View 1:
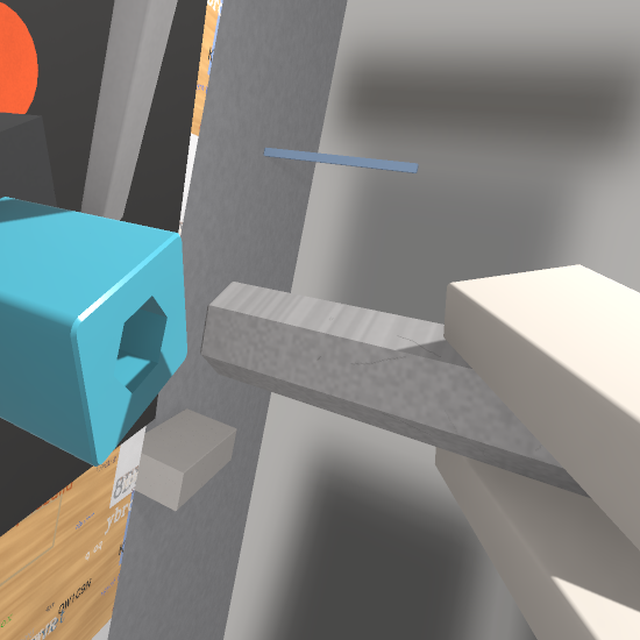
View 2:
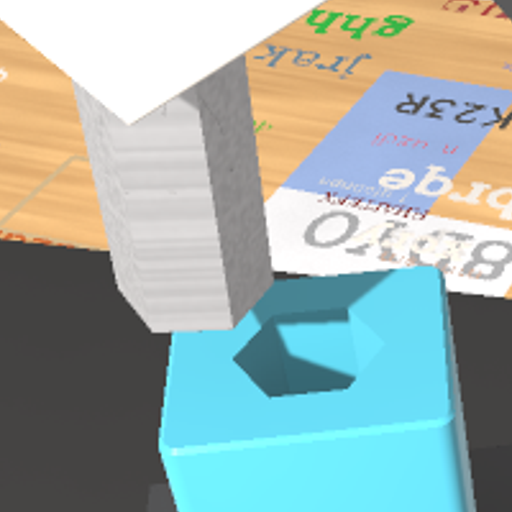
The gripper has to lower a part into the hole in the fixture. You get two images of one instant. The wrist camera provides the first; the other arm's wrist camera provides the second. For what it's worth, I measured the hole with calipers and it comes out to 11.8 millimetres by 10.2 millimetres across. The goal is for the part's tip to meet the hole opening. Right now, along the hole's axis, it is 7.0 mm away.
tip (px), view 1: (222, 327)
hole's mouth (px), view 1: (142, 344)
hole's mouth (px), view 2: (309, 351)
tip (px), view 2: (197, 289)
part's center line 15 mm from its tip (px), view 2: (168, 127)
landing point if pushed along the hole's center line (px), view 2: (216, 361)
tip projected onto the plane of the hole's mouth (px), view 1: (172, 311)

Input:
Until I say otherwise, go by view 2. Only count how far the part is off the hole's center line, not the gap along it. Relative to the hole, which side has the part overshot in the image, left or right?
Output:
Left

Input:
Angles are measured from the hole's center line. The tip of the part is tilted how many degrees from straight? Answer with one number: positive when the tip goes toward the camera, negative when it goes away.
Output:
-7°

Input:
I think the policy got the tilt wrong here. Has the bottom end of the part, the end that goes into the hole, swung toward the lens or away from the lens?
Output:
away

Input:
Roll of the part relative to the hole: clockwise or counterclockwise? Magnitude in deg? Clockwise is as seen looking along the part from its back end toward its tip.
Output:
0°

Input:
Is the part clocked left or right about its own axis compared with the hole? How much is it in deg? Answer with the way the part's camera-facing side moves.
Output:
0°

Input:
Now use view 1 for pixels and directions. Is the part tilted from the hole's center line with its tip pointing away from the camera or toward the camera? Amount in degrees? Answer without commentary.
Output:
away, 8°

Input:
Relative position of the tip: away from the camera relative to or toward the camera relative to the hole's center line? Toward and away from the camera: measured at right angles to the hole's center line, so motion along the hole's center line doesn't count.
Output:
away
